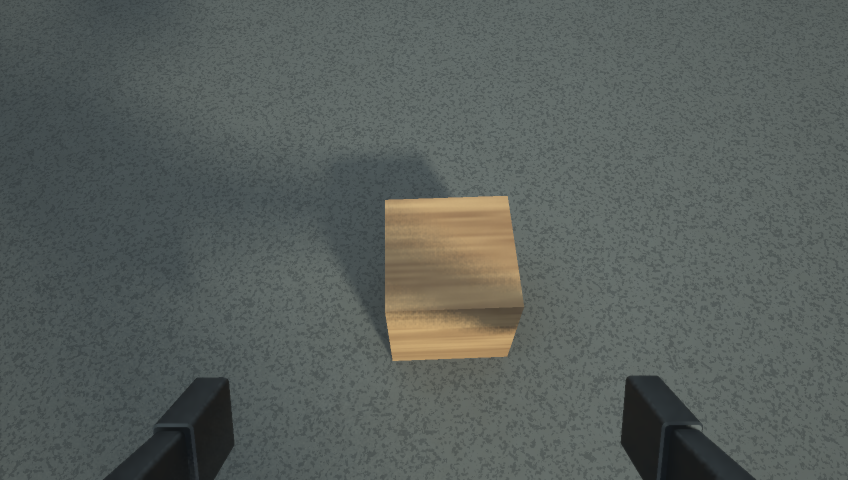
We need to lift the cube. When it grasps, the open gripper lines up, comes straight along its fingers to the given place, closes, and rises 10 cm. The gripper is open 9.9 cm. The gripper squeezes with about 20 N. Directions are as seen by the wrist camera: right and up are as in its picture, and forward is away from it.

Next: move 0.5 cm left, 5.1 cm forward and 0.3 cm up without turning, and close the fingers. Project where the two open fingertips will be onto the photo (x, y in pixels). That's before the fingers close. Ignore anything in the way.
[268, 357] and [553, 356]

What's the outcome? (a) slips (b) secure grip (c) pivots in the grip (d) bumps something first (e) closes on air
e
